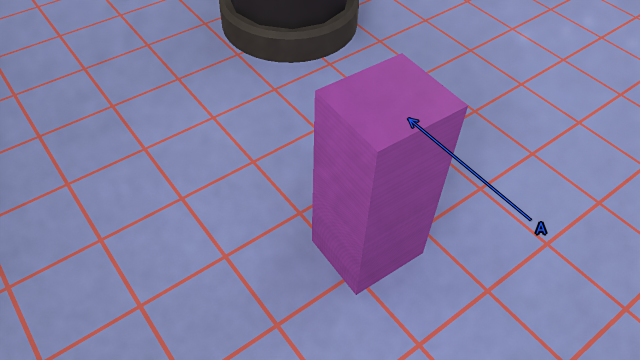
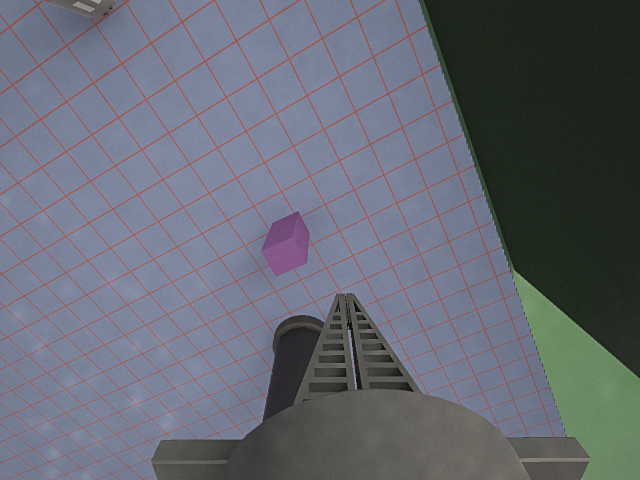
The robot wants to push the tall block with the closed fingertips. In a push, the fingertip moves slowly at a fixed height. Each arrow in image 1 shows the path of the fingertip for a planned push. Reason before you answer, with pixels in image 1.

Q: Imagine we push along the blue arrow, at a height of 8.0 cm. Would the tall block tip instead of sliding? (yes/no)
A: Center of mass: (377, 184)
Path: (530, 219) to (409, 119)
The push is 8.0 cm up, and the edge of the base is 1.8 cm past the center of mass.
Tipping takes table friction over about 0.2, and most tables have more.
Answer: yes
